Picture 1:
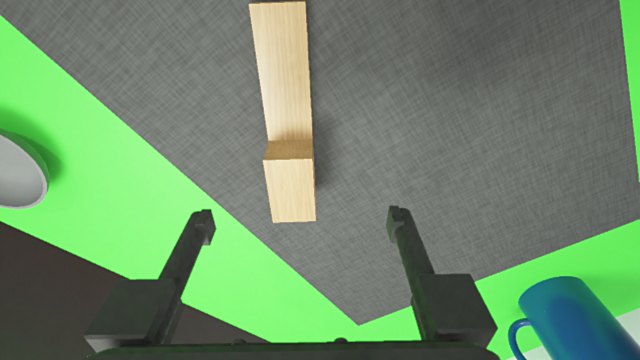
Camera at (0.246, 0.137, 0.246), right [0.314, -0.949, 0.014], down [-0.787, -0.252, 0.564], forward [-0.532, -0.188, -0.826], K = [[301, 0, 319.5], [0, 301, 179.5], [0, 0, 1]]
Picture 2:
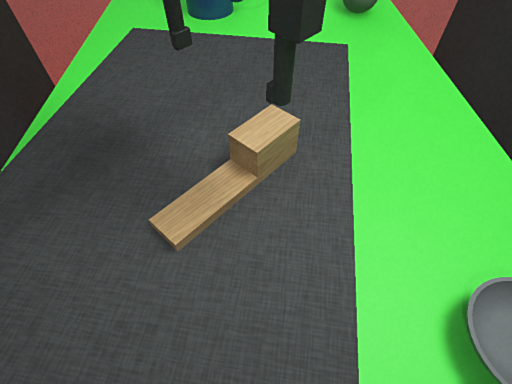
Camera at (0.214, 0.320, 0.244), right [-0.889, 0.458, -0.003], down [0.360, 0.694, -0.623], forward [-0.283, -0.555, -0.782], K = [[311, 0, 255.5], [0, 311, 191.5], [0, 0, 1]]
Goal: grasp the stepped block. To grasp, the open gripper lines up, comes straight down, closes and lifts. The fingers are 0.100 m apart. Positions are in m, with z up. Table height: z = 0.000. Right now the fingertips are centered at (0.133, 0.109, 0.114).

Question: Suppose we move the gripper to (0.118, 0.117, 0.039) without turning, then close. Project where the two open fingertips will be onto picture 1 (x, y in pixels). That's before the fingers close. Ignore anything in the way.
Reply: (227, 166) and (351, 165)

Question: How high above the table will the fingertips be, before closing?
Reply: 0.039 m

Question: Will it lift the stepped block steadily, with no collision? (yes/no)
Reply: yes

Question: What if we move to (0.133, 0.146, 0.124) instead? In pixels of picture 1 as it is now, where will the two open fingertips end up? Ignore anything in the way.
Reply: (137, 215) and (326, 212)

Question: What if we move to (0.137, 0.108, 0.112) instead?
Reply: (218, 210) and (391, 208)
